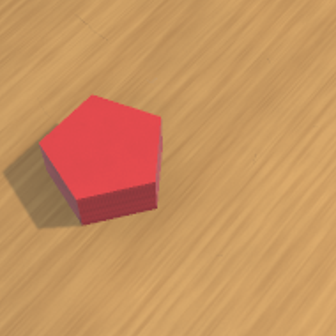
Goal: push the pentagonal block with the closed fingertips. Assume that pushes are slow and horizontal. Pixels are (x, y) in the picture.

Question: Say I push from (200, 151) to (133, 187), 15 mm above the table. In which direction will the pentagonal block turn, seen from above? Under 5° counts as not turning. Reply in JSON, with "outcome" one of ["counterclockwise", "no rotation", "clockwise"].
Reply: {"outcome": "clockwise"}
